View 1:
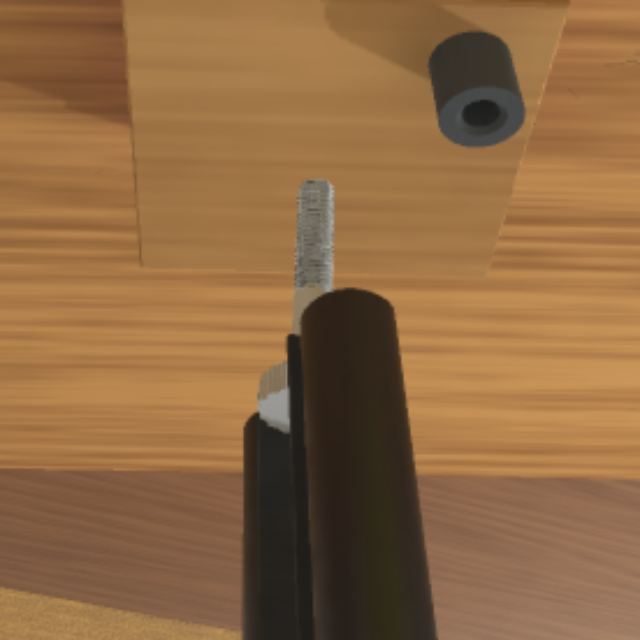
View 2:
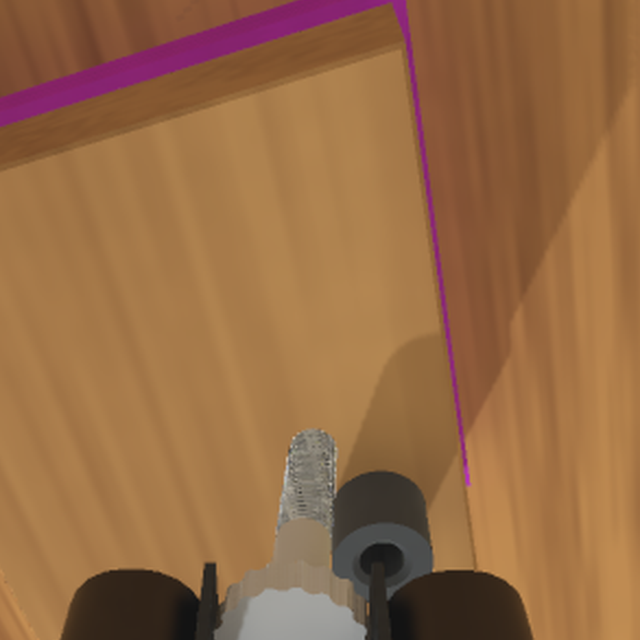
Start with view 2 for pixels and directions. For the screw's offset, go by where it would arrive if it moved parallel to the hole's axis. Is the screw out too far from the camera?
No
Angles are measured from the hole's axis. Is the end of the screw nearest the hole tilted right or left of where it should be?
right
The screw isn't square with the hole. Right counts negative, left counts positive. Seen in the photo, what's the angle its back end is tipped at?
2.5°
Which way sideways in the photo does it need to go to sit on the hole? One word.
right
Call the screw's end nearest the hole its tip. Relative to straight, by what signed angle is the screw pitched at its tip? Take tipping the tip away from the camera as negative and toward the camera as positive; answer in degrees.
-3.0°
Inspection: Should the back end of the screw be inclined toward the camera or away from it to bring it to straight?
The back end should be inclined 3.0° away from the camera.
